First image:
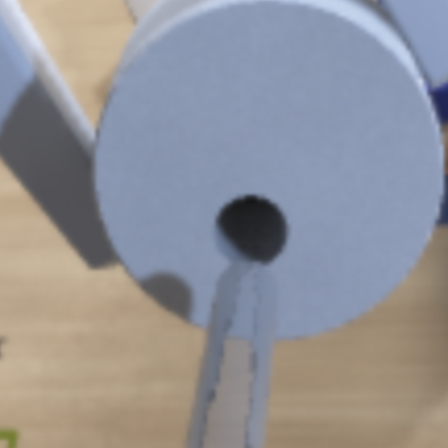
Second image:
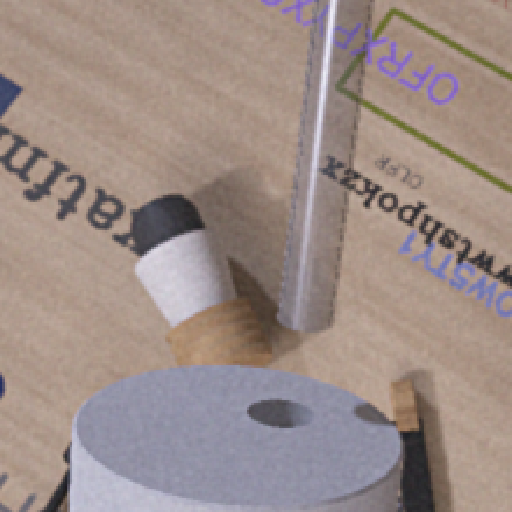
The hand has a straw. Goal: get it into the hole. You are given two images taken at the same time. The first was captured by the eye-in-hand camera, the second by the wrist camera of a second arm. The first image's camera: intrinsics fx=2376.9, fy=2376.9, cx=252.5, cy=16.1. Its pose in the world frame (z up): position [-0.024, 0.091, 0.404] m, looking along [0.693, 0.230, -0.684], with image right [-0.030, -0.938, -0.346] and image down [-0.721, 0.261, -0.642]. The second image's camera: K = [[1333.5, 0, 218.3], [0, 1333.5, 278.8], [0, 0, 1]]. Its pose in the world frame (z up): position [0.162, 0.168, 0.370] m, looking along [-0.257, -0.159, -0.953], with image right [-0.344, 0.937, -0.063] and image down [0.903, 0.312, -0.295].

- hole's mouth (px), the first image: (250, 231)
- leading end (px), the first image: (247, 291)
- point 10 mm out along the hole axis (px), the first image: (250, 255)
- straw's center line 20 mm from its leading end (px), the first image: (239, 347)
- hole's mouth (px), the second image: (280, 413)
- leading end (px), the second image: (305, 321)
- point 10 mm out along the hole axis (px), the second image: (287, 333)
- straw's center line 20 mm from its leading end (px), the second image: (325, 154)
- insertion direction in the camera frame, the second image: [-0.06, 0.94, 0.32]
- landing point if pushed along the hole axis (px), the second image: (298, 404)
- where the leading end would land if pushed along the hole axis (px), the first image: (247, 265)
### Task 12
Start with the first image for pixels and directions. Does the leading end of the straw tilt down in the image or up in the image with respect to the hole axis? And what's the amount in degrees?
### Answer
0.2° down
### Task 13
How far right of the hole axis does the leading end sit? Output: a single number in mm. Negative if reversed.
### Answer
0
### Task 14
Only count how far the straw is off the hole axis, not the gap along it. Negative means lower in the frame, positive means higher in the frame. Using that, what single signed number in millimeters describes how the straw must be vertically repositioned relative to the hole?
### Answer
+4 mm
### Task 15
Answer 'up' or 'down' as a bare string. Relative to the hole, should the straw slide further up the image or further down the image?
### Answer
up
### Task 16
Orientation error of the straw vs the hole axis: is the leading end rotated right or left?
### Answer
right
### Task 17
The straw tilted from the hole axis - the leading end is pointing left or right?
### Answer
right
